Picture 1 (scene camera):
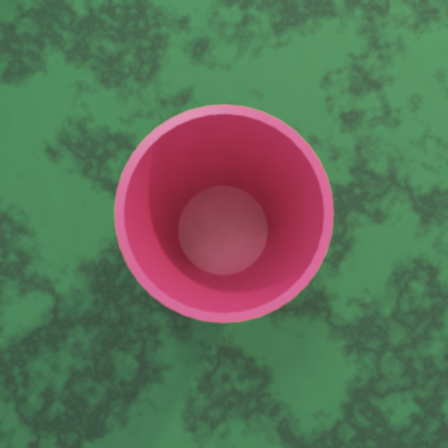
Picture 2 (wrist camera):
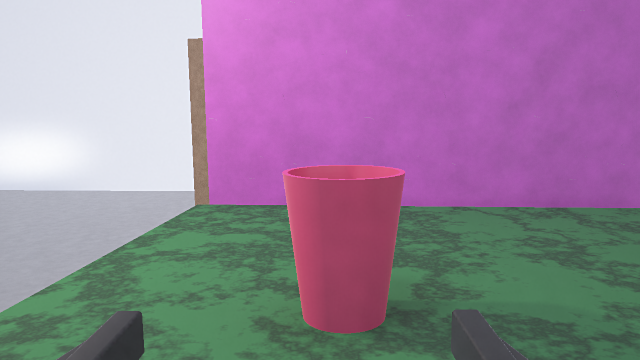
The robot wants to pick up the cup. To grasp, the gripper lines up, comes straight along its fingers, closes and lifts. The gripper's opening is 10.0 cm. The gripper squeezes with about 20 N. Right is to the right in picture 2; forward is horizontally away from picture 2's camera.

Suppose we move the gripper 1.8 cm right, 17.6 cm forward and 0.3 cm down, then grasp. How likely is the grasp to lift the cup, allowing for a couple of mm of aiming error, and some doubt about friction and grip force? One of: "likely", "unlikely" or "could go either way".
likely

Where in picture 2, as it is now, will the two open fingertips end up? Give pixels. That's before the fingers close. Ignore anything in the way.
(262, 222) and (408, 221)

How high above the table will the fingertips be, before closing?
7.0 cm

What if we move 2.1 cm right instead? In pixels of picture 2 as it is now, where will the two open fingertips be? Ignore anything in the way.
(206, 331) and (514, 330)
